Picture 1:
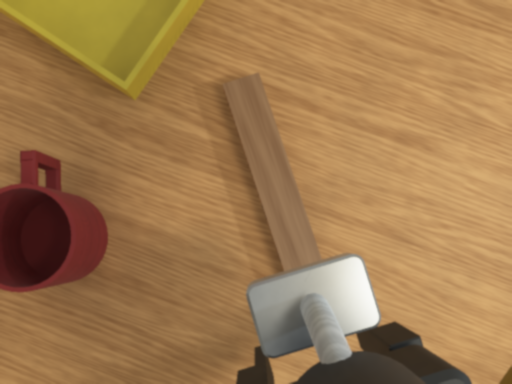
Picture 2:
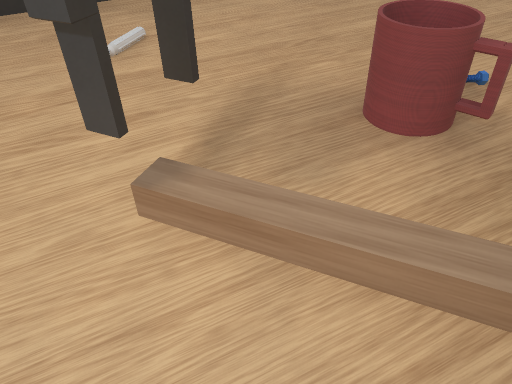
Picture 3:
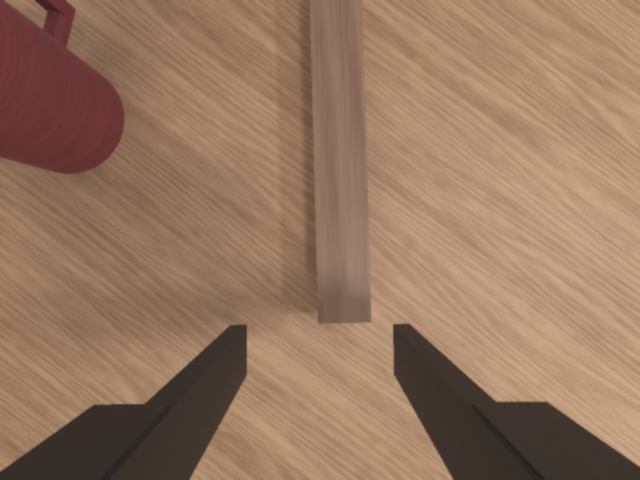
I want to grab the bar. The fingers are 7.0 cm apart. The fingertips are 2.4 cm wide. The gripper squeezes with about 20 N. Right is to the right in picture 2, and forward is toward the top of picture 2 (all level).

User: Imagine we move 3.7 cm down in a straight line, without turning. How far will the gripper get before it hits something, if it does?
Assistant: All the way
